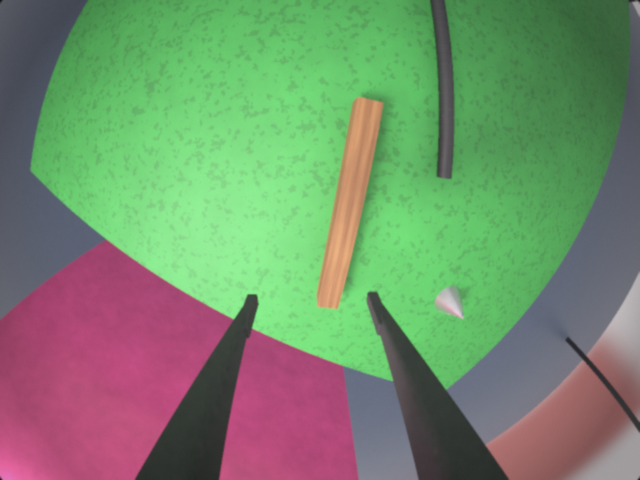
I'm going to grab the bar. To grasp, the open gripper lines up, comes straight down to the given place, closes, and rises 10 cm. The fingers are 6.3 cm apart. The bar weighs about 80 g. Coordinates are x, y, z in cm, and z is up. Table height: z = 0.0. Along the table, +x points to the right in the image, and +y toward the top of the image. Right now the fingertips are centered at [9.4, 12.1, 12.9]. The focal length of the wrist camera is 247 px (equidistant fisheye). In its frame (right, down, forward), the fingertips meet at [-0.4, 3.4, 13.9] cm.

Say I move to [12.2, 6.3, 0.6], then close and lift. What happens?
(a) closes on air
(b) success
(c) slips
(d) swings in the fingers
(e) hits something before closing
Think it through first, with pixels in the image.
Open fingertips: [308, 277] and [364, 275]
Their height above the table: 0.6 cm
Way in: clear.
The fingers overlap it by 2.0 cm from their tips.
Width at the pads: 2.3 cm
Once gripped, the pads press on it about 5° from head-on.
Weight: about 80 g
Center of mass: [346, 210], 7.9 cm horizontally from the middle of where it's gripped
The pads can hold that.
Answer: b
